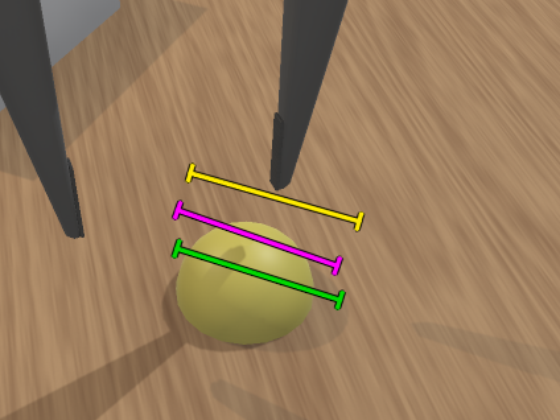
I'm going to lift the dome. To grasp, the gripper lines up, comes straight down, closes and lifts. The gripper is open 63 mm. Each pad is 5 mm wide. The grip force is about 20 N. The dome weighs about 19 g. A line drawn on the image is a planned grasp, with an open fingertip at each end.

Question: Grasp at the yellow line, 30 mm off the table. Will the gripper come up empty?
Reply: Yes.
